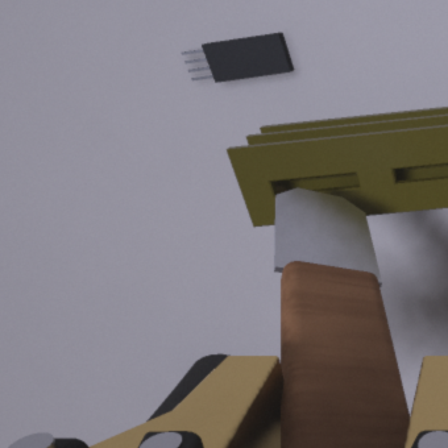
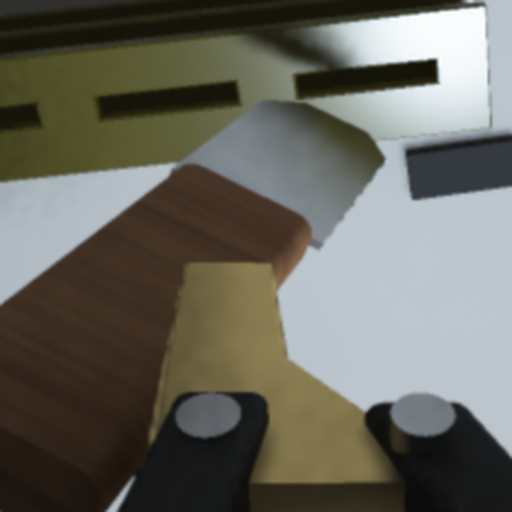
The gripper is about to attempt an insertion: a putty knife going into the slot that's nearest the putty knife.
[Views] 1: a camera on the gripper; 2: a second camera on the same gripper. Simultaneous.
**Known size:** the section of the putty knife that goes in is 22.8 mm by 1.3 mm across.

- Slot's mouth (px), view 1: [314, 184]
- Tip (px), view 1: [320, 193]
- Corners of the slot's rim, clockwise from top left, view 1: [269, 181], [356, 173], [359, 187], [274, 196]
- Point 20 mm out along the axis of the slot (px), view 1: [292, 209]
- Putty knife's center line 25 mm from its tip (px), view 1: [325, 237]
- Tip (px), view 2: [336, 119]
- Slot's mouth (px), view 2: [366, 79]
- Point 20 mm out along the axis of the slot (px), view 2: [372, 121]
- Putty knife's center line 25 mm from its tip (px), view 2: [289, 165]
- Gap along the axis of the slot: 13.6 mm
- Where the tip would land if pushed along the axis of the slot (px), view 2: [334, 90]
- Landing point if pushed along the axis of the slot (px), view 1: [333, 178]
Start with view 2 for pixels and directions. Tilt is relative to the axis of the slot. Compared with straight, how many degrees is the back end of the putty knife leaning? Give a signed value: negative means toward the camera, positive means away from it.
-8°
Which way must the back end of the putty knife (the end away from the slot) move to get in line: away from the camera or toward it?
Away from the camera
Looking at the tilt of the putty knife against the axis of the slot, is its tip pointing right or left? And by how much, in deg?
17 deg right
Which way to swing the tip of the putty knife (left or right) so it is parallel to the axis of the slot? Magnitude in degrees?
17 deg left
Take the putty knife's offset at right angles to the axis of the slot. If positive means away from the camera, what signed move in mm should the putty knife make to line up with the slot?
-1.6 mm
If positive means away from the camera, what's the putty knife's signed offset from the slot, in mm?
+1.6 mm
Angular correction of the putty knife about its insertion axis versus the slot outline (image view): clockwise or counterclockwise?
counterclockwise
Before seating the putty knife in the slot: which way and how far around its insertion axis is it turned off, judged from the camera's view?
clockwise 27°
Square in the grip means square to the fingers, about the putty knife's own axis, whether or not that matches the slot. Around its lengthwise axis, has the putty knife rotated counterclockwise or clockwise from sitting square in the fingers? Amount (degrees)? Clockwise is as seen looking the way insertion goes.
21 deg clockwise
